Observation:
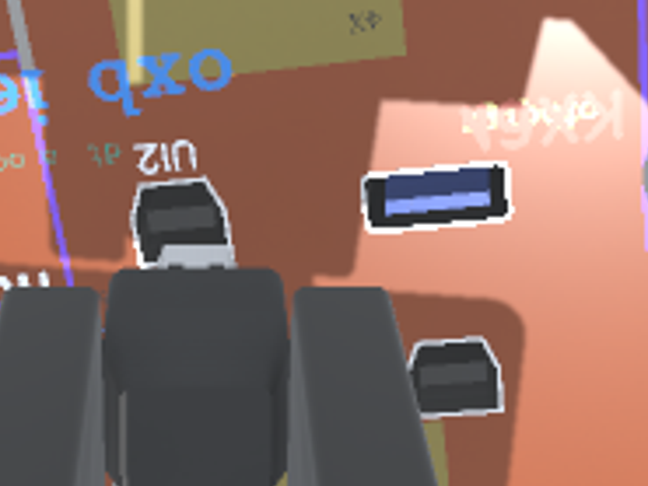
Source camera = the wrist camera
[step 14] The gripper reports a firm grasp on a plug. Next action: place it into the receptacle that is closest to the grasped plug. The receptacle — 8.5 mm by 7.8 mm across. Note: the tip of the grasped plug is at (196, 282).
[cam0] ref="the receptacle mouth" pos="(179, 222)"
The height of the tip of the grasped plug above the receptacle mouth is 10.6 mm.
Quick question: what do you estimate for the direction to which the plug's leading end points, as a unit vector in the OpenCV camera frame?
[0.00, -0.47, 0.88]
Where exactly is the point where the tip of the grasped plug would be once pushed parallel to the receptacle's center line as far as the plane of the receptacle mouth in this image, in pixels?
(209, 232)
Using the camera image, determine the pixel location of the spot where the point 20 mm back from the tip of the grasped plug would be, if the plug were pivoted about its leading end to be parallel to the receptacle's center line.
(165, 393)
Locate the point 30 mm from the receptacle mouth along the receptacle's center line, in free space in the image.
(130, 378)
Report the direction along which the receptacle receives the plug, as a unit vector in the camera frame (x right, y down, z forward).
[0.12, -0.53, 0.84]
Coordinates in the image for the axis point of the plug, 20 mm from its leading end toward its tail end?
(196, 377)
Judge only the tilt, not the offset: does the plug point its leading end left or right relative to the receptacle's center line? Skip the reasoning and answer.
Left
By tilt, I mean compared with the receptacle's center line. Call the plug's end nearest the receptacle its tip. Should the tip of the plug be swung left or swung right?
It should be swung right.
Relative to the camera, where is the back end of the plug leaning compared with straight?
Toward the camera
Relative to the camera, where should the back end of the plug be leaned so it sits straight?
Away from the camera
